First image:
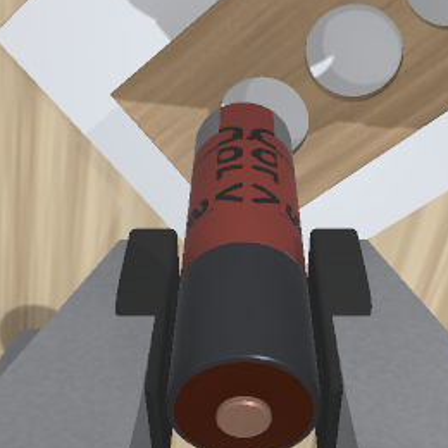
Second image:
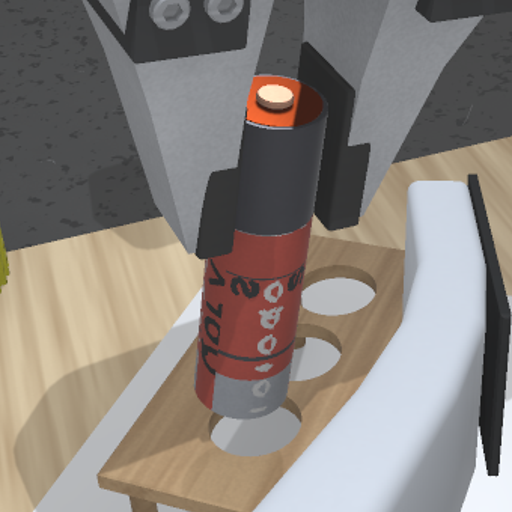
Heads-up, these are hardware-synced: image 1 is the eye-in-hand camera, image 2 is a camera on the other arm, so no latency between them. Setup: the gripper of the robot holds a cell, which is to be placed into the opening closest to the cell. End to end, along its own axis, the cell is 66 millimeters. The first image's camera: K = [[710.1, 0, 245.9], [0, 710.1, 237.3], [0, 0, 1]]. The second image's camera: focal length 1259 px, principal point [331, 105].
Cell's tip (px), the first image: [243, 145]
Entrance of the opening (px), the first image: [262, 122]
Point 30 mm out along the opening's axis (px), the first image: [239, 183]
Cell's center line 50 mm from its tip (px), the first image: [243, 324]
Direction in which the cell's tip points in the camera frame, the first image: [0.00, -0.59, 0.81]
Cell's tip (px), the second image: [240, 386]
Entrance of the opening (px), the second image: [255, 422]
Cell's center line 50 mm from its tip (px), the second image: [266, 173]
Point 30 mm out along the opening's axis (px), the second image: [239, 302]
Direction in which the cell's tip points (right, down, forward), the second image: [-0.12, 0.85, 0.51]
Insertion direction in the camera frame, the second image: [0.07, 0.87, 0.48]
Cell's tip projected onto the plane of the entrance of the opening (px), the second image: [246, 429]
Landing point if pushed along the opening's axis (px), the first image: [251, 125]
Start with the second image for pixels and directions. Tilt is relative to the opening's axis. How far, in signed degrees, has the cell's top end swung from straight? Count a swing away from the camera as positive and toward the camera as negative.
-3°
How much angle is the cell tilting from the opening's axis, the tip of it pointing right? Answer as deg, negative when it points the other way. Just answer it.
-11
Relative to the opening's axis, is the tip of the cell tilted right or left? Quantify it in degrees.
Left, 11°
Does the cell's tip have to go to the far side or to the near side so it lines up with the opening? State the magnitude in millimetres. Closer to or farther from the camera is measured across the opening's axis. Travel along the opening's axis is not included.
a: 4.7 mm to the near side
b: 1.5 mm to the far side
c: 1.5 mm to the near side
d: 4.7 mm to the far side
b
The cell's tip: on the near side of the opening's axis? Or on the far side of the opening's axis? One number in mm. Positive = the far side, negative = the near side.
-1.5
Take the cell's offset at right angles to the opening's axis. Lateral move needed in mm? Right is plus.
1.9 mm
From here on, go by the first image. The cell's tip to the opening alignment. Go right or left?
Right
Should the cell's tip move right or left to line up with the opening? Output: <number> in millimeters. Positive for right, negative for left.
1.9
